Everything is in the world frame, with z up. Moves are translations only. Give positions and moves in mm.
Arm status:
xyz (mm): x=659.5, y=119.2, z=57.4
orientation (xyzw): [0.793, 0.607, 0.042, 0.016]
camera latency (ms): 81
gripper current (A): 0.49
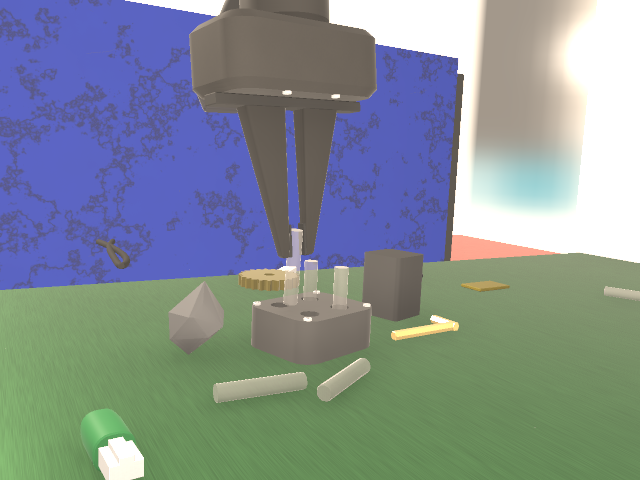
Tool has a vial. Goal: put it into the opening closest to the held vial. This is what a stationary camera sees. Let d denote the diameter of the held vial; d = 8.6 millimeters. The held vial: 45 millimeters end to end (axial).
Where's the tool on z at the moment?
57.4 mm
